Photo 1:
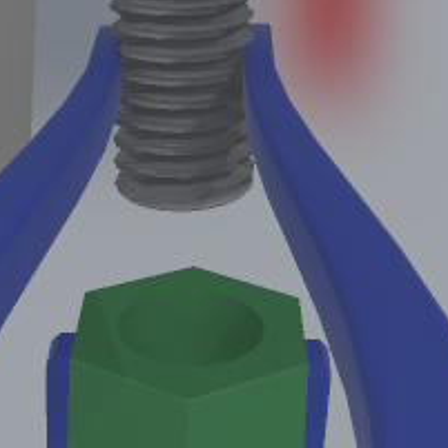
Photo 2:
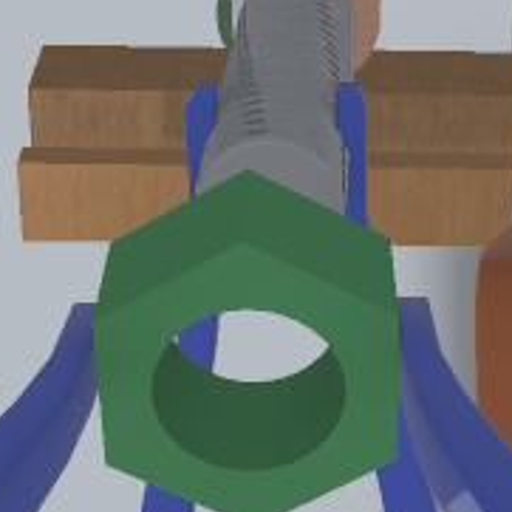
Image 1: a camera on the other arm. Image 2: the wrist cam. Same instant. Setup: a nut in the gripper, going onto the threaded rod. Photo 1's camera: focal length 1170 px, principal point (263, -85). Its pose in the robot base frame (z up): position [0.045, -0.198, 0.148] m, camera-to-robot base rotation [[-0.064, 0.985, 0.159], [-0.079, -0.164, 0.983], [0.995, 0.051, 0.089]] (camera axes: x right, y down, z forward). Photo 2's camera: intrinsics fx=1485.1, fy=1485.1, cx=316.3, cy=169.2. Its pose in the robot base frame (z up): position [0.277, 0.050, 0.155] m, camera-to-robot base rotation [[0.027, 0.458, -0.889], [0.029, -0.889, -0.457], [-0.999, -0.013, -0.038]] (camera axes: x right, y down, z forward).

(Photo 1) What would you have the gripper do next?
Swing the nut's rear end 3 deg to the right, pivoting on its leading end. Move the nut 2 mm away from the viewer. Then push it straight on.
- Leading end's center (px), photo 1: (191, 325)
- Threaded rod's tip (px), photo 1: (185, 185)
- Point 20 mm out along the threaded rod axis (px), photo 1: (187, 316)
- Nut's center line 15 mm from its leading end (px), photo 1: (187, 421)
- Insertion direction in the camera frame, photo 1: [-0.01, -0.99, -0.17]
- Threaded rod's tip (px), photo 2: (269, 208)
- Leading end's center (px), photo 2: (252, 308)
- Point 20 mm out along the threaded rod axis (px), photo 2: (256, 290)
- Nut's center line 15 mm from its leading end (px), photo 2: (249, 382)
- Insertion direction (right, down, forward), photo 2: [0.04, -0.46, 0.89]
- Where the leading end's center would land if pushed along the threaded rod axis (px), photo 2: (265, 224)
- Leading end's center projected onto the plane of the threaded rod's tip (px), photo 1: (188, 191)
